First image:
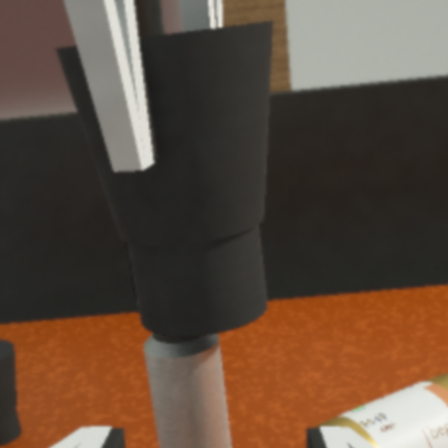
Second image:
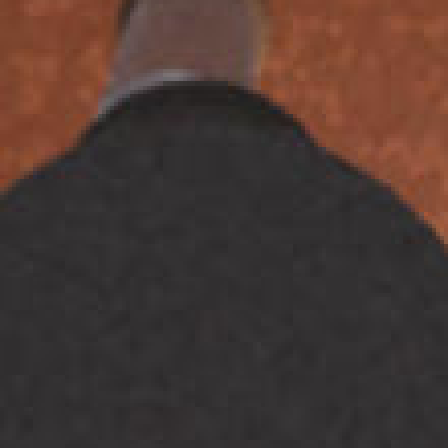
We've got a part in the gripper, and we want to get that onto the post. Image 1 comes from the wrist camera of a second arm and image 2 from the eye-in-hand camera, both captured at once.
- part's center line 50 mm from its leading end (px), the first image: (165, 36)
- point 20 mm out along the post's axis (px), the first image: (166, 231)
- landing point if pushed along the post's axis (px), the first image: (206, 327)

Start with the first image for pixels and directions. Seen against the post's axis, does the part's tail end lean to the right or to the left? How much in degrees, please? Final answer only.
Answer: left, 1.1°

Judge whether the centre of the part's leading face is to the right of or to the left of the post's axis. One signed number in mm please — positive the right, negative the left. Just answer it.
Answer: 5

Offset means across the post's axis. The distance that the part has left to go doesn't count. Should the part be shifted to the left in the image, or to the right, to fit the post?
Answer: It should be shifted to the left.
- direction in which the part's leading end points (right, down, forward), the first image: [0.12, 0.93, 0.36]
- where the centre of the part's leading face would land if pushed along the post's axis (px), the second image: (197, 210)
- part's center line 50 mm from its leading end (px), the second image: (197, 423)

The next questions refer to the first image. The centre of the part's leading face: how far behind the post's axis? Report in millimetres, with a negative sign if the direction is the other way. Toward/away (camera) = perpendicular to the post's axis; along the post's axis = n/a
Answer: 1
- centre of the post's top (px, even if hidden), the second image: (169, 159)
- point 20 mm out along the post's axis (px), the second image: (157, 223)
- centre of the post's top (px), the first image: (179, 332)
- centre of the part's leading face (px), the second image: (196, 219)
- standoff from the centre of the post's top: 3 mm
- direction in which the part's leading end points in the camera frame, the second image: [-0.03, -0.17, 0.98]
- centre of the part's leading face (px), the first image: (204, 313)

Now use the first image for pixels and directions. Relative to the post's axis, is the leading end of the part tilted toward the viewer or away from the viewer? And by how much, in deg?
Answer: toward, 2.4°
